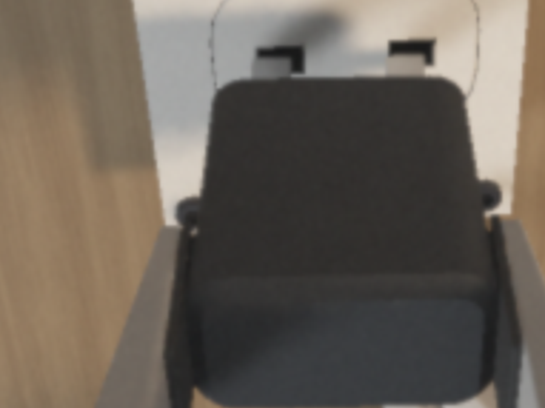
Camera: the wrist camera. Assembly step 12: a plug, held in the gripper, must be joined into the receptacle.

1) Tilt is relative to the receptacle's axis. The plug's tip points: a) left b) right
b

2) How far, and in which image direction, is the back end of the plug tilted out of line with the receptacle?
3° to the left

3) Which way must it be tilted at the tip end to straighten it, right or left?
left

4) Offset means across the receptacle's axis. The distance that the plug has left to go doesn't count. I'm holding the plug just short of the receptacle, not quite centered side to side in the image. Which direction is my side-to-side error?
Leftward.

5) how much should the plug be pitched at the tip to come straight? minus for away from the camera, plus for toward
+2°
